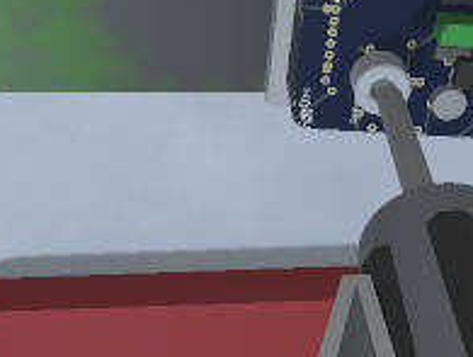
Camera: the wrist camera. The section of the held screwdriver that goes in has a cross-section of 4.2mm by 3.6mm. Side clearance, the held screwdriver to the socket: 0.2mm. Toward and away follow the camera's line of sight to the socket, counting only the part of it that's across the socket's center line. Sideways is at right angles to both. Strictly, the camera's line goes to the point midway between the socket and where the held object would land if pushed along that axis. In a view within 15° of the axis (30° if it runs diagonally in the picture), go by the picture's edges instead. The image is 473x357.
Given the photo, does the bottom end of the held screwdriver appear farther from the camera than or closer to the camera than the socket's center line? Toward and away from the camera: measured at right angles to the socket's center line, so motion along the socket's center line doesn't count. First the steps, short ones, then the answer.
Leading end at (388, 95), socket at (383, 91)
Gap along the axis ≈ 7.1 mm
Pushed straight in, it lands at (381, 75)
Its miss has a component of 15.7 px closer to the camera
Scale that way ≈ 5.34 px/mm
Offset = 15.7 / 5.34 = 2.9 mm
Answer: Closer

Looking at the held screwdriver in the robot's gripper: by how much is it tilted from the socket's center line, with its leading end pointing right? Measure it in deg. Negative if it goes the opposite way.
1

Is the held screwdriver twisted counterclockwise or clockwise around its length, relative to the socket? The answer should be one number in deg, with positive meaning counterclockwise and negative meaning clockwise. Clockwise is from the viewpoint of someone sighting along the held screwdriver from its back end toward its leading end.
4

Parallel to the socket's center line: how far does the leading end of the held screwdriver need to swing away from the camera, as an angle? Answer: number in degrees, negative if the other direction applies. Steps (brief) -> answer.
Leading end at (388, 95)
50 mm back along its center line: (454, 300)
If it were straight, that would be at (467, 305)
The difference has a component of 8.9 px closer to the camera
At about 6.95 px/mm, that's 8.9 / 6.95 = 1.3 mm
Its back end leans asin(1.3 / 50) = 1° that way, so its leading end points farther from the camera
Answer: -1
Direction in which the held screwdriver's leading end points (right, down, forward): [0.03, -0.52, 0.86]
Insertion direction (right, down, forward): [0.00, -0.53, 0.85]
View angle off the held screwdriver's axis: 28 deg
